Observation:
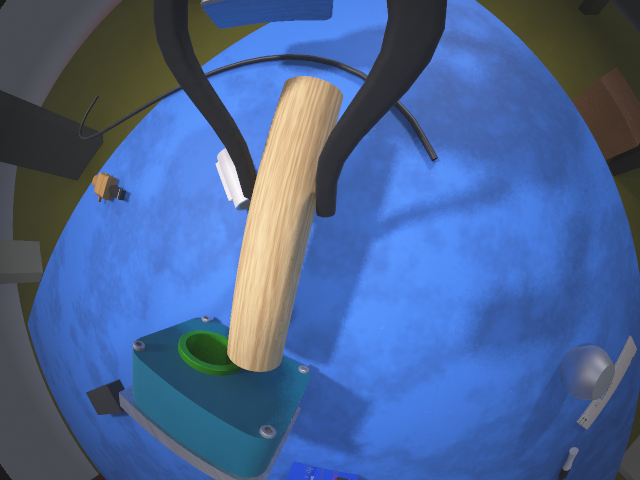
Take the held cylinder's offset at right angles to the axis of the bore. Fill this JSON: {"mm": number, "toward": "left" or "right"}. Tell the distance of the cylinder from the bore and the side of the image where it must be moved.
{"mm": 21, "toward": "left"}
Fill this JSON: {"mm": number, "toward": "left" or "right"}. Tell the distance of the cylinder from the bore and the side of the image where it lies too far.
{"mm": 21, "toward": "right"}
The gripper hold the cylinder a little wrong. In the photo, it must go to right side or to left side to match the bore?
Left side
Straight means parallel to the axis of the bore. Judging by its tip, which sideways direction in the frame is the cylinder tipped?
Right
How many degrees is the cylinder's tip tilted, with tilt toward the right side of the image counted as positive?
7.5°
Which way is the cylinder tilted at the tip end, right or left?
Right
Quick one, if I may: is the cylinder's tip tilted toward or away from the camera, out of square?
Away
